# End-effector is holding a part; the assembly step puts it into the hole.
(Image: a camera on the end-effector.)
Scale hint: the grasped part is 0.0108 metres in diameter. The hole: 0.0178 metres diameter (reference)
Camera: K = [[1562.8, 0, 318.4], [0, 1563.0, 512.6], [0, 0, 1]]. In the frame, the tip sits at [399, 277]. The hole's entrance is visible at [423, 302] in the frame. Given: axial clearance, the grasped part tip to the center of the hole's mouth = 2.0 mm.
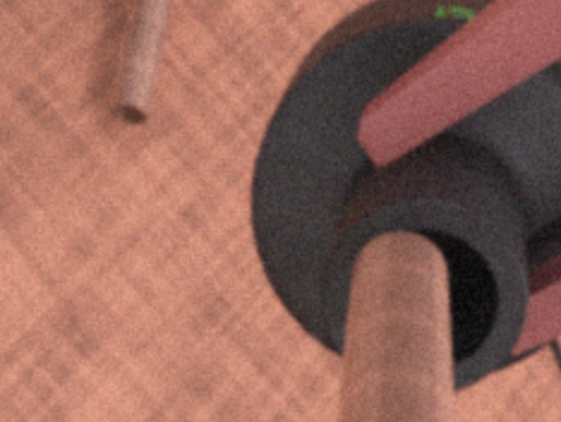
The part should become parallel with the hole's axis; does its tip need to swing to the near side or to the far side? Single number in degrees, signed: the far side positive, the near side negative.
-1
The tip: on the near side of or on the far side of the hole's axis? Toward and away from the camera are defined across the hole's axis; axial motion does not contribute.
near side
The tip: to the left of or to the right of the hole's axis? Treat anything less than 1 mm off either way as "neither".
left
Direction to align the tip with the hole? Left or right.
right
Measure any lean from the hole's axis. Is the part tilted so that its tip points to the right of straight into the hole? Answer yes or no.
no
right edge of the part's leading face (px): [446, 282]
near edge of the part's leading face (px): [405, 231]
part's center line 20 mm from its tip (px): [397, 338]
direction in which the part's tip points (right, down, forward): [0.06, -0.45, 0.89]
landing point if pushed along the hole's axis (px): [400, 271]
